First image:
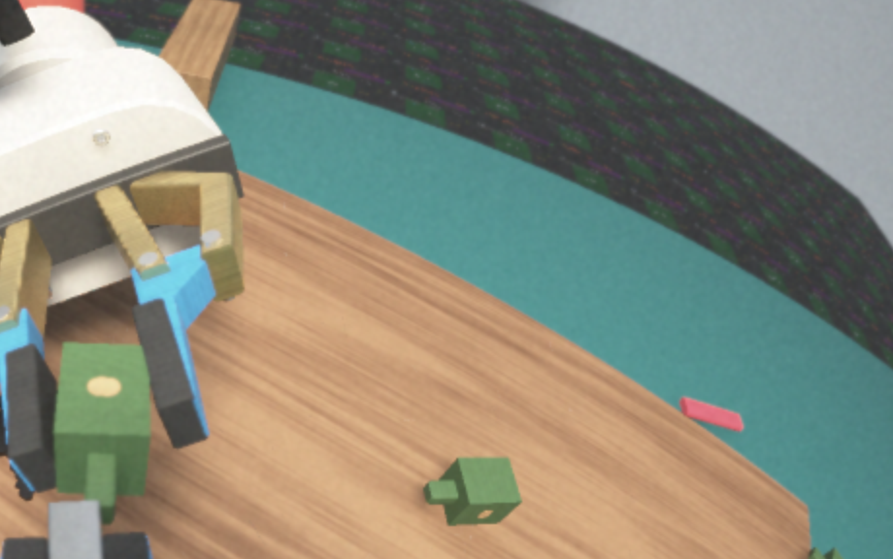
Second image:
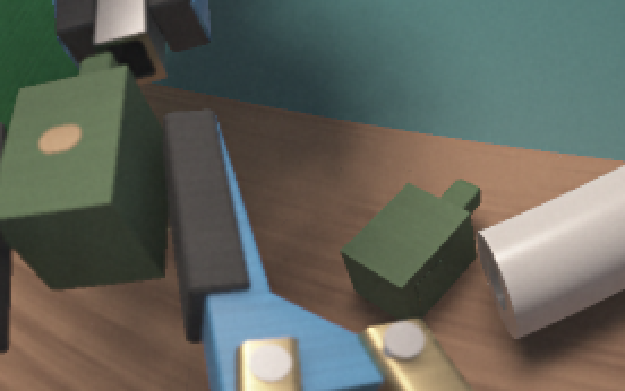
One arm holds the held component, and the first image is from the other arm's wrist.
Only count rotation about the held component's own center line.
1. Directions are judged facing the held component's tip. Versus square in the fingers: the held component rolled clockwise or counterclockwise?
Clockwise

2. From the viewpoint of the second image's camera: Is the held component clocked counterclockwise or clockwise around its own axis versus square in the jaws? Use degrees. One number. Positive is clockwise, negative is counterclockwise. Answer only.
-21

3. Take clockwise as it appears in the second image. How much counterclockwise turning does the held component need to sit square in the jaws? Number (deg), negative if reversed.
-21
